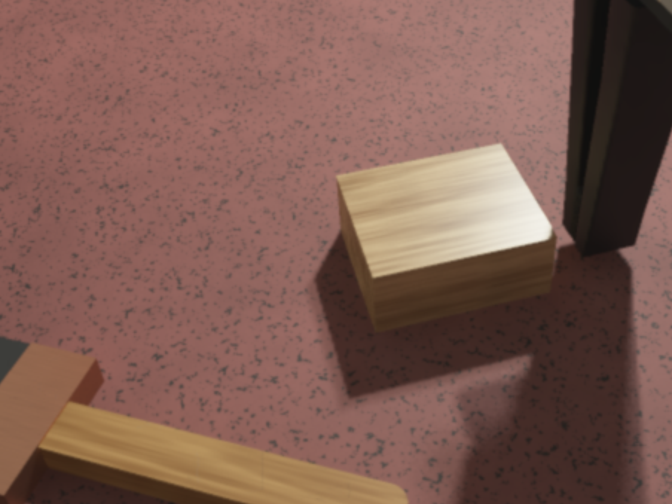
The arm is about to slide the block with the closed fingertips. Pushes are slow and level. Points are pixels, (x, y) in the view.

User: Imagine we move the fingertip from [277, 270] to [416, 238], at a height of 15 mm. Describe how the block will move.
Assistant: It slides along with almost no turn.
